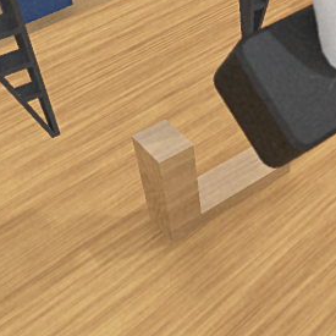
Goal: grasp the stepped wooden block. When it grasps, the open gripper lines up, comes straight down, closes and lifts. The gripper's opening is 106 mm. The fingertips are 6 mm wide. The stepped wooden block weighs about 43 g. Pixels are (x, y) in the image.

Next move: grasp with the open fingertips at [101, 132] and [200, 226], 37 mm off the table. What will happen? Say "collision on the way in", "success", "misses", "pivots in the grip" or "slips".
success
